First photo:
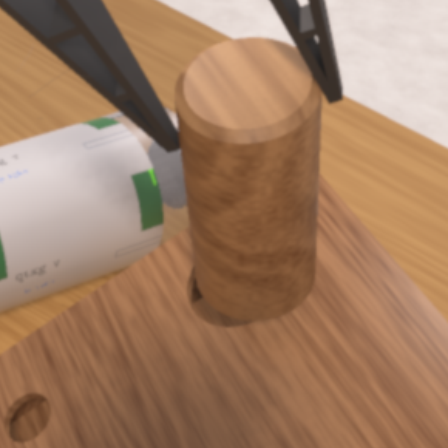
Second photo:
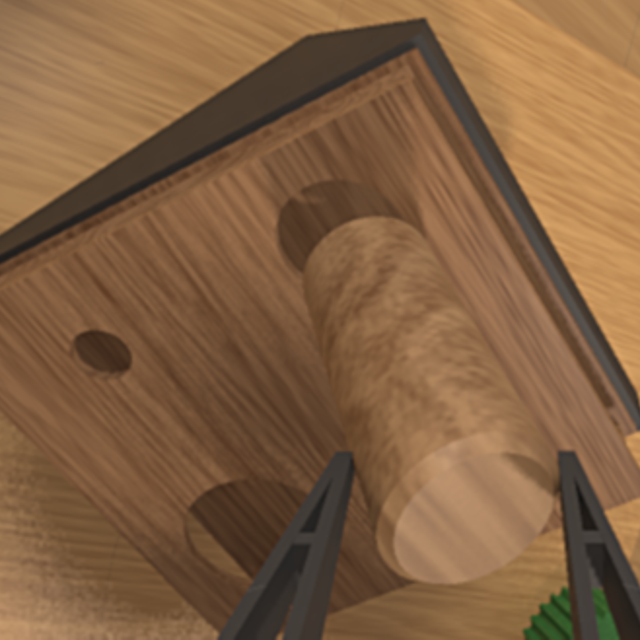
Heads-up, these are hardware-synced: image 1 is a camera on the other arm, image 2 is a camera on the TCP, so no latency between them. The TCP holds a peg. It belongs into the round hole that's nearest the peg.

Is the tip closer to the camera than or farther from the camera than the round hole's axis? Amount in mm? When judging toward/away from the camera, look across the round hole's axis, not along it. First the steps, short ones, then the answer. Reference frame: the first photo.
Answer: The first photo: tip at (254, 275), round hole at (240, 277)
The second photo: tip at (366, 270), round hole at (341, 239)
Let g be the gap along the axis, d the offset away from the first photo's camera, and s the offset to the right in the first photo
s ≈ 3.0 mm
In the first photo it looks -1.7 mm out along the axis: 0.65 g + 0.76 d - 0.01 s = -1.7
In the second photo it looks 4.9 mm out along the axis: 0.52 g - 0.57 d - 0.64 s = 4.9
Solving: g = 5.5 mm, d = -6.9 mm
=> 6.9 mm closer

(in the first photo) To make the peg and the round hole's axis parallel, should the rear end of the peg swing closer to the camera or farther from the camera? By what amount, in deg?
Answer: 11 degrees farther

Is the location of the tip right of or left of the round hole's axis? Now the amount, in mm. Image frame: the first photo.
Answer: 3.0 mm right
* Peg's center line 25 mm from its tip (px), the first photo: (252, 216)
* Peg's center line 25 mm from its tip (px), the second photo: (396, 336)
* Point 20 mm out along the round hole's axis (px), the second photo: (326, 288)
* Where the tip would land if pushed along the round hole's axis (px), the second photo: (370, 257)
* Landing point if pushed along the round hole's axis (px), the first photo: (263, 287)

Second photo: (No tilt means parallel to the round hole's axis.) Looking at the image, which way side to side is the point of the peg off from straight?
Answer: Left

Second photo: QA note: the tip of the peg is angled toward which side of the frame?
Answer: Left
